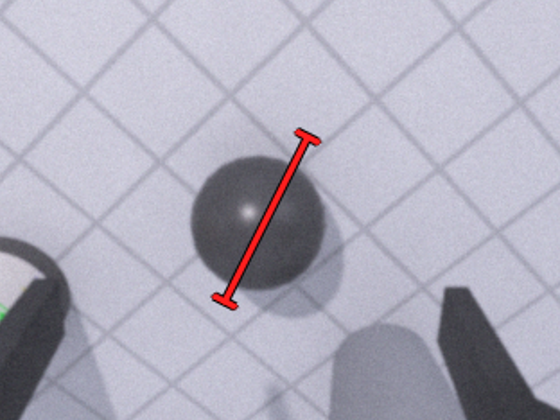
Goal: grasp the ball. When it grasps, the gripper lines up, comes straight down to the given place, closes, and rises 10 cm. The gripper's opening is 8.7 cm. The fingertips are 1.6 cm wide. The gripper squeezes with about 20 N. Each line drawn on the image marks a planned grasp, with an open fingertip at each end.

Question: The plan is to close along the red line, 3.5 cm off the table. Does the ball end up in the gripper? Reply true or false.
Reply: true
